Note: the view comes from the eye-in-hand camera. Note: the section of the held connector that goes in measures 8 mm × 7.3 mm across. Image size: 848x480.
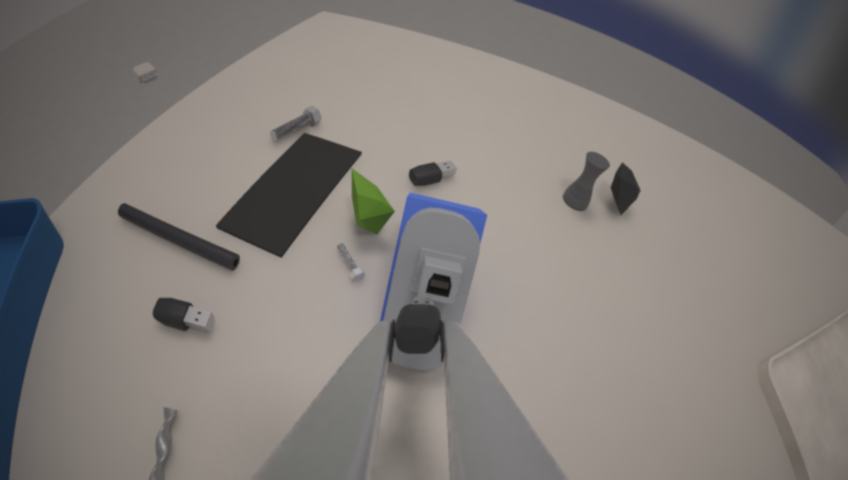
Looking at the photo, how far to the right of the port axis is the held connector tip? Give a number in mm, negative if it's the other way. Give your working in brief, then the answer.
Tip at [422, 307], port at [439, 285]
Gap along the axis ≈ 2.1 mm
Pushed straight in, it lands at [422, 305]
Its miss has a component of 17.1 px to the left
Scale that way ≈ 2.91 px/mm
Offset = 17.1 / 2.91 = 5.9 mm
=> -5.9
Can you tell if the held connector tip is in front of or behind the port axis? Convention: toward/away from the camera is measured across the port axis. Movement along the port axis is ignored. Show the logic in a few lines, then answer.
Tip at [422, 307], port at [439, 285]
Gap along the axis ≈ 2.1 mm
Pushed straight in, it lands at [422, 305]
Its miss has a component of 19.9 px away from the viewer
Scale that way ≈ 2.77 px/mm
Offset = 19.9 / 2.77 = 7.2 mm
=> behind
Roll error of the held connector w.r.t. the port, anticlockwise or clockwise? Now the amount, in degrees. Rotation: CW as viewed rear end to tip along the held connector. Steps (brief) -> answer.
Across its tip, its midline runs from [411, 307] to [434, 307]
Matched to the port, that would run from [411, 304] to [434, 309]
So it's rolled about 13° anticlockwise
=> 13 deg anticlockwise
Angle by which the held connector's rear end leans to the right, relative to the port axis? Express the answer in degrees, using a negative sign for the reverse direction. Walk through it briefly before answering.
Tip at [422, 307]
20 mm back along its center line: [417, 328]
If it were straight, that would be at [422, 329]
The difference has a component of 4.1 px to the left
At about 3.38 px/mm, that's 4.1 / 3.38 = 1.2 mm
Its rear end leans asin(1.2 / 20) = 3° that way, so its tip points to the right
=> -3
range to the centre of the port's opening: 14.1 cm
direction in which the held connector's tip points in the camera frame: [0.06, -0.17, 0.98]
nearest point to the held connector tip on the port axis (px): [439, 286]
